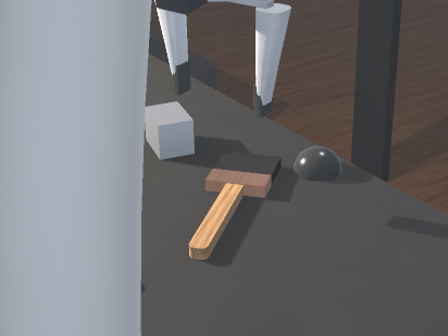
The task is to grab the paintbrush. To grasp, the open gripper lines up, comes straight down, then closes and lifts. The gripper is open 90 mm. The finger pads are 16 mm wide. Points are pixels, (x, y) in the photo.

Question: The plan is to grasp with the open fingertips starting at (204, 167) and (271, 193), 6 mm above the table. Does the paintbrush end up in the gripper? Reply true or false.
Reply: true
